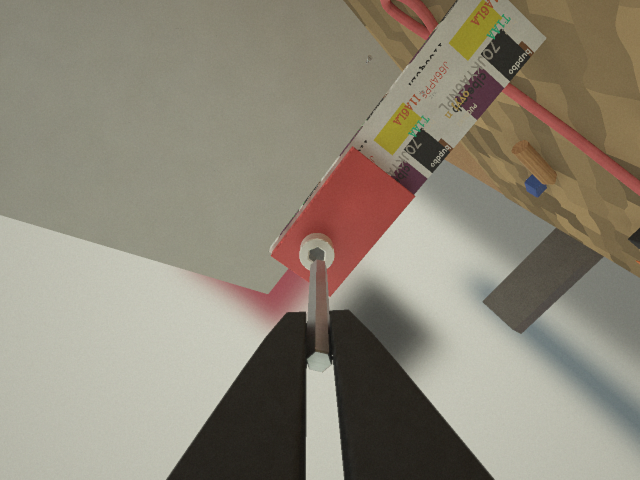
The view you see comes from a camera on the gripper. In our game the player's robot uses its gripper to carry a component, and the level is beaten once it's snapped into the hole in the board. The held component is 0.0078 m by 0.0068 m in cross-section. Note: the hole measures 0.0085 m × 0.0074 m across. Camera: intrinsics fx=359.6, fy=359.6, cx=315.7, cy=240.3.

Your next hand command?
Roll the component 22.4° clockwise, as seen from its tail end. Move the component 0.9 mm left and 1.1 mm toward the camera. Then guide it straight in.
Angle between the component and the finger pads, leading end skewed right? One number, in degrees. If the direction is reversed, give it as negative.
1.3
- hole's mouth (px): (316, 255)
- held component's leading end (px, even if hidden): (318, 266)
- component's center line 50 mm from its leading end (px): (318, 324)
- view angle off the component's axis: 21.9°
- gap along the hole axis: 11.4 mm
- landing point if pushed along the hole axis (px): (318, 257)
